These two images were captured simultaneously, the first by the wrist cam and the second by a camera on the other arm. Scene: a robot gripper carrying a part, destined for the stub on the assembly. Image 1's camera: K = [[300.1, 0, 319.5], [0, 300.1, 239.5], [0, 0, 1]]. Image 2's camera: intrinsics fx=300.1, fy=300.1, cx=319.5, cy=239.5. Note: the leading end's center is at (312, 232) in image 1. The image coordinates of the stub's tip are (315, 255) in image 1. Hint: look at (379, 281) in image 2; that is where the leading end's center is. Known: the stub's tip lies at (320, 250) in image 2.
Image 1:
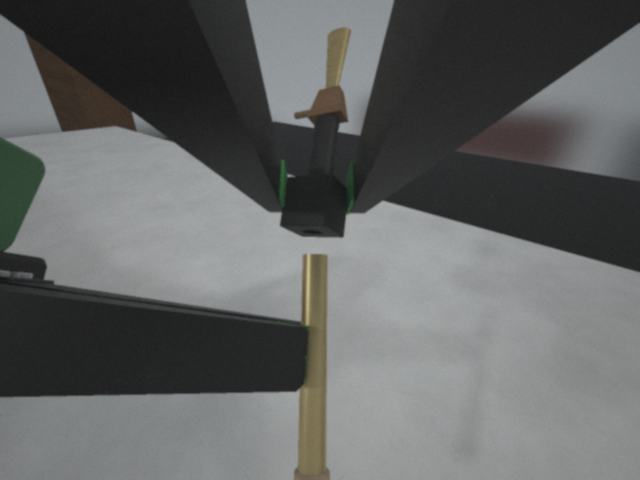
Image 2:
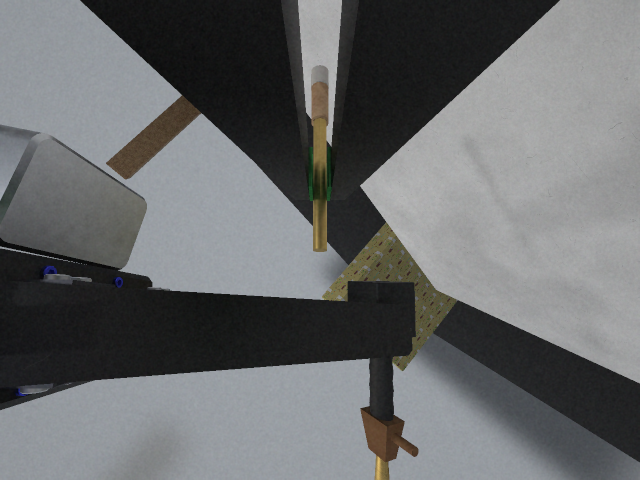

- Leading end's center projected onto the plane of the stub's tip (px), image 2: (378, 249)
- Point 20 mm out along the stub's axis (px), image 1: (316, 190)
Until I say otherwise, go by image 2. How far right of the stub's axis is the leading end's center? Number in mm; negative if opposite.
22.3
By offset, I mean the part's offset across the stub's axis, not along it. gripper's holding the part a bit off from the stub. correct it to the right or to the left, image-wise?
to the left
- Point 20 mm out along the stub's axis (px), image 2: (320, 303)
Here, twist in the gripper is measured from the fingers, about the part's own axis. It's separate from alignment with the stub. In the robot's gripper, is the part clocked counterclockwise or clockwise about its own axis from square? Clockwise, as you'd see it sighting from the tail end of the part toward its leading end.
Clockwise
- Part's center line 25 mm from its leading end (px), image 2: (380, 351)
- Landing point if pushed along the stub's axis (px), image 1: (311, 264)
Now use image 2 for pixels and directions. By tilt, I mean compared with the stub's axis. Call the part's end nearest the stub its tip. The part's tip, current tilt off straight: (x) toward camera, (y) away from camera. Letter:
x
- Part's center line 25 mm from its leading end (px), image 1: (320, 169)
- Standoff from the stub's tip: 12.1 mm
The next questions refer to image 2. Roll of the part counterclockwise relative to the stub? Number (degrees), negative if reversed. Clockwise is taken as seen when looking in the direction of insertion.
-28
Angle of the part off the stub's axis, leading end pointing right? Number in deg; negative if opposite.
1
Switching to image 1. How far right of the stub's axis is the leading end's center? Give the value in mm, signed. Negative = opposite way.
-1.0
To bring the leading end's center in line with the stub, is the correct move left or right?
Right
